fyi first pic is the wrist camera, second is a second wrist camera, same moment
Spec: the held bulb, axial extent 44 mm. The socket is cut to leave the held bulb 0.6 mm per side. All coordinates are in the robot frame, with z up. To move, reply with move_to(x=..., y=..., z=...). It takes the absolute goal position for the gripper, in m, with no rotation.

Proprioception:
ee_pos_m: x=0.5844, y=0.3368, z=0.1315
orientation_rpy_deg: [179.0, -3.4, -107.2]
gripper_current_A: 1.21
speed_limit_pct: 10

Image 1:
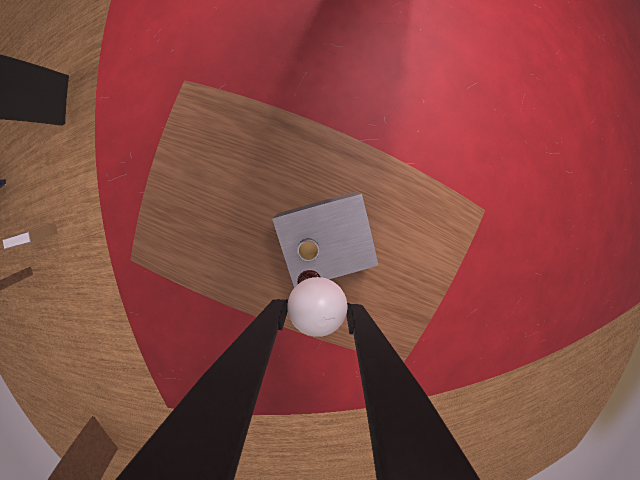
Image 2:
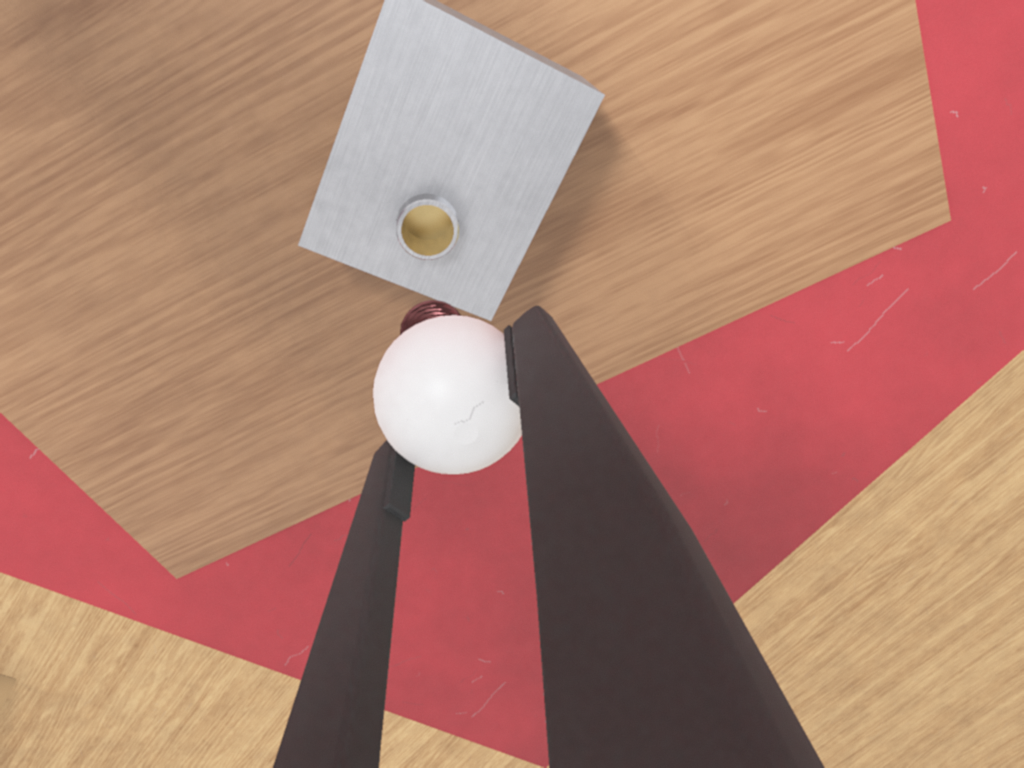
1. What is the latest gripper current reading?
1.21 A
